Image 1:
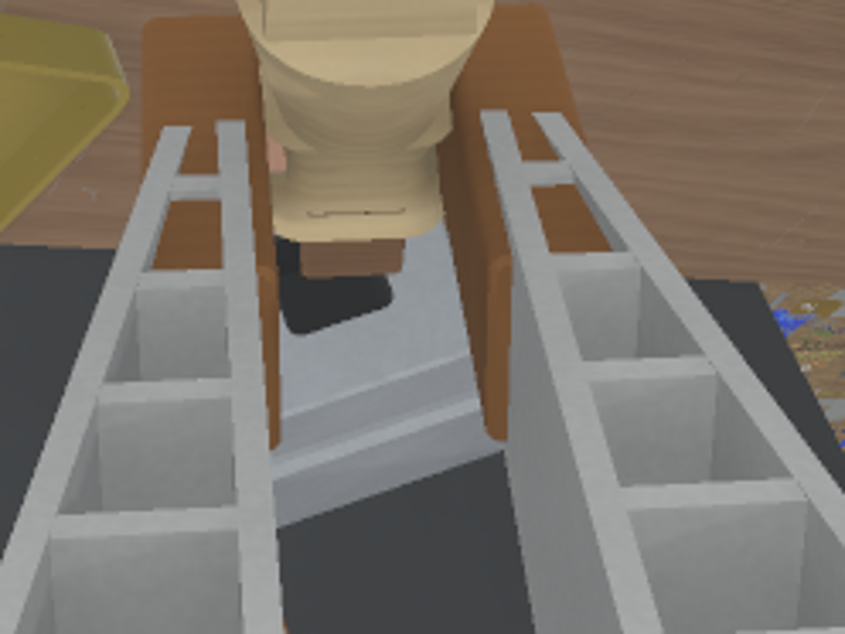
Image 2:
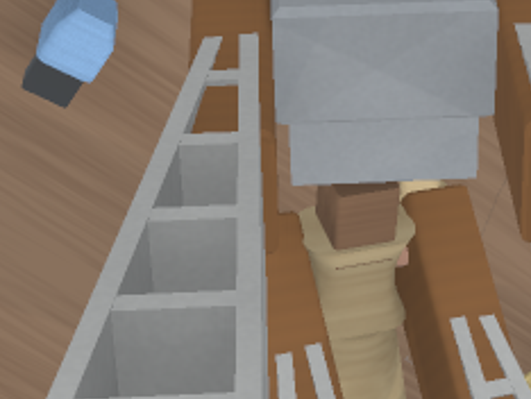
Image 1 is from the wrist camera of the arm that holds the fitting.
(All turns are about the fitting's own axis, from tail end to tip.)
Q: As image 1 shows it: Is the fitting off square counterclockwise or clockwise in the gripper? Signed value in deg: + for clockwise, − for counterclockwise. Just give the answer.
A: 0
